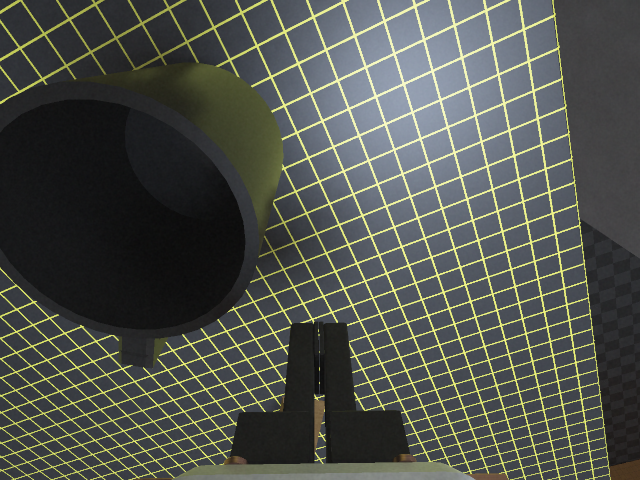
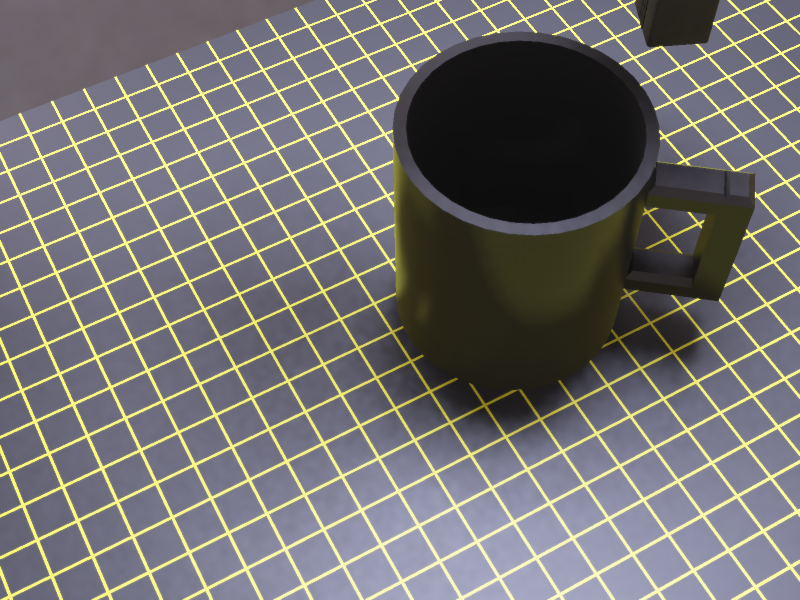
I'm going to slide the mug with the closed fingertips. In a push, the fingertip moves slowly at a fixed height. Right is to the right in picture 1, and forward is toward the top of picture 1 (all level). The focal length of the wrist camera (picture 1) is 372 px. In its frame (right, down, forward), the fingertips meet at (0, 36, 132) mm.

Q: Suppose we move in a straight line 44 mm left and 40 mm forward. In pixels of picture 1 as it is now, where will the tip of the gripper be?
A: (172, 244)

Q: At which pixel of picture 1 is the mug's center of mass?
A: (176, 191)

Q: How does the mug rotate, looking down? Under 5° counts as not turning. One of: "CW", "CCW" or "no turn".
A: no turn

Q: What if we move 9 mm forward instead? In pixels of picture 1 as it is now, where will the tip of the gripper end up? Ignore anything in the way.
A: (319, 320)
